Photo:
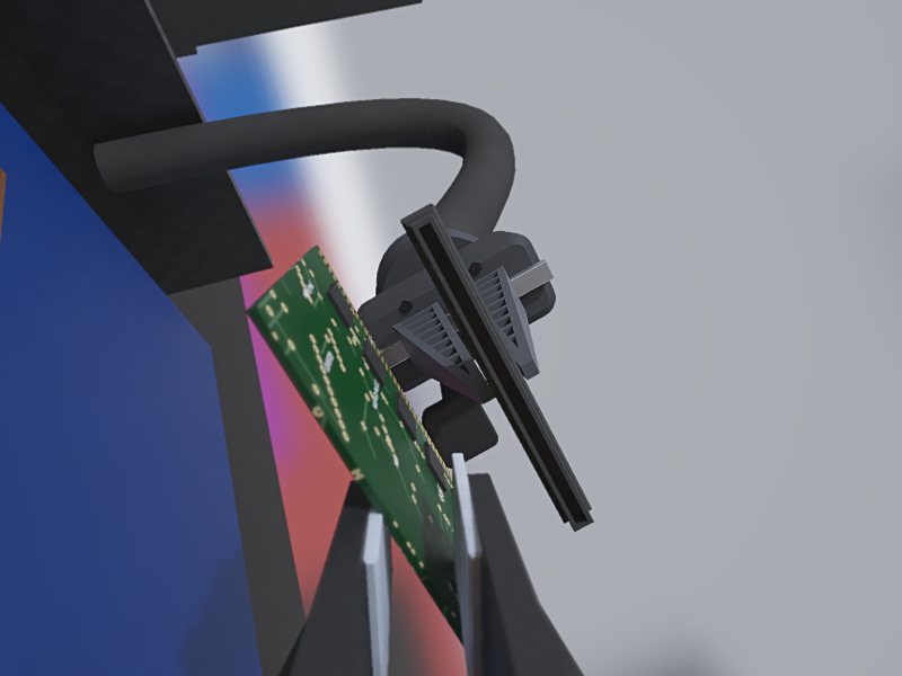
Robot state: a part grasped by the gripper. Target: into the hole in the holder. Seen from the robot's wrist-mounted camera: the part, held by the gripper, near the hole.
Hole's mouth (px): (509, 386)
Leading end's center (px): (409, 409)
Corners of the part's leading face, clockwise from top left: (316, 256), (322, 253), (486, 536), (481, 538)
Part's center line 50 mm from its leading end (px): (418, 534)
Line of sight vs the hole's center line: 22°
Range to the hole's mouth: 14.5 cm
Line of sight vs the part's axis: 24°
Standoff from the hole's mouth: 4 mm
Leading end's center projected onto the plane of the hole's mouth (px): (409, 403)
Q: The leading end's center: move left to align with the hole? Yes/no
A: No
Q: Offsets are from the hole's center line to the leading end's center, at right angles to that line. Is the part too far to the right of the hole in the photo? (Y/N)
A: N
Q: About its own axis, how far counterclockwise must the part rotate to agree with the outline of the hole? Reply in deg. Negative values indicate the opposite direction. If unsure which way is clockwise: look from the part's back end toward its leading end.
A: 1
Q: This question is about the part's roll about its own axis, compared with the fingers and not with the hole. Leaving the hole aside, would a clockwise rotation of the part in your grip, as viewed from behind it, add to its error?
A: No
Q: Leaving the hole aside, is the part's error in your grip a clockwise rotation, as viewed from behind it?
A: No
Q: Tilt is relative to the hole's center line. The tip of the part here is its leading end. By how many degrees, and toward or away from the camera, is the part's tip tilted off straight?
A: 3 degrees, toward the camera.
